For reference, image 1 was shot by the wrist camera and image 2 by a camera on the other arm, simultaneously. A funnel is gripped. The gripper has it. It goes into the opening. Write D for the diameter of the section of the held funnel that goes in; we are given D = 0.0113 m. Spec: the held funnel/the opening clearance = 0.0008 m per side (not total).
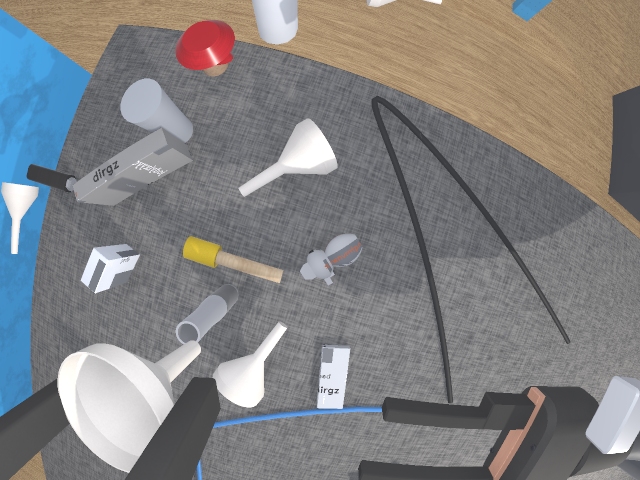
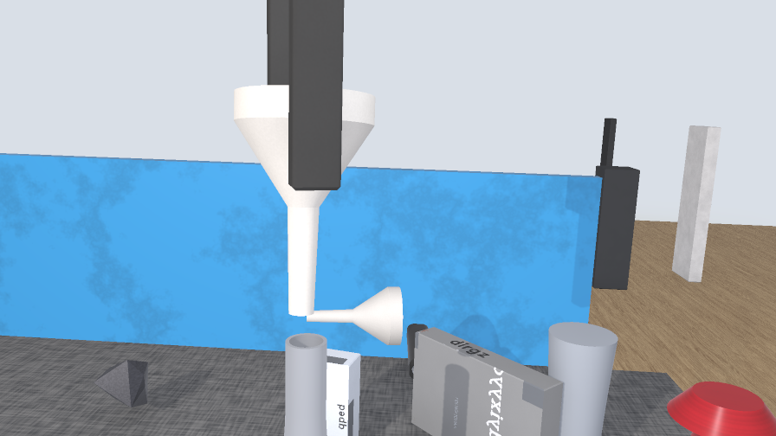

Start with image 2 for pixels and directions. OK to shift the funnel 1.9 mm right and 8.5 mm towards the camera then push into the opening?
Not yet. That move goes the wrong way. Tilt the funnel's tail end 6.1° towards the camera, pivoting on its leading end. Move the funnel 1.9 mm right and 8.5 mm away from the camera. Then slide it straight in.
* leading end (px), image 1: (193, 348)
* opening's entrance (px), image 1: (187, 333)
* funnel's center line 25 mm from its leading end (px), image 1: (172, 365)
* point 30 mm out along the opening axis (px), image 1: (168, 352)
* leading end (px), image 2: (301, 313)
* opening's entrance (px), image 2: (306, 340)
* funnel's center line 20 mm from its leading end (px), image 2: (302, 258)
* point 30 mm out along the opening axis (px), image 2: (306, 264)
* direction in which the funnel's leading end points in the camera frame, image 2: [-0.03, 1.00, 0.08]
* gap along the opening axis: 14.1 mm
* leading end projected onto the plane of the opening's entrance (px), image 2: (301, 349)
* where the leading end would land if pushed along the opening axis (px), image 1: (201, 339)
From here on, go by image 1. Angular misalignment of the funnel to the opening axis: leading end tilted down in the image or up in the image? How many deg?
1.6° down
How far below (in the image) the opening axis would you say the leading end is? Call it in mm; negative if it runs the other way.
+3.0
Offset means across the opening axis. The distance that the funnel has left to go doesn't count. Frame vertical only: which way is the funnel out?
Toward the bottom
